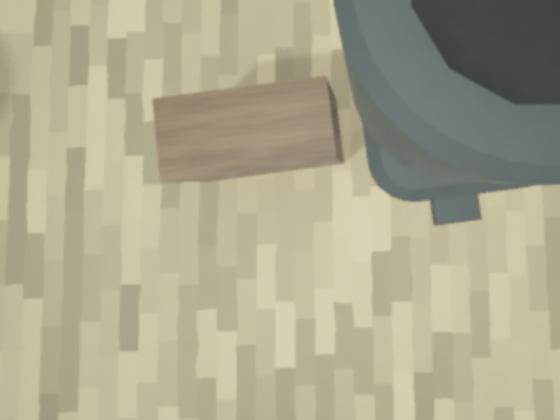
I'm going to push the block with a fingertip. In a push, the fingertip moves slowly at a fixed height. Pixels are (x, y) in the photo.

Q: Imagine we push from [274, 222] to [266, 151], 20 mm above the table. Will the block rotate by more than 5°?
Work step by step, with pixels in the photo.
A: In the photo, it goes mostly up.
The center of mass is at [260, 135]. Projected to the push's height, it's at [265, 137].
The push's line passes through the center of mass.
Pushing up, through the center of mass, slides it with almost no turn.
Answer: No.
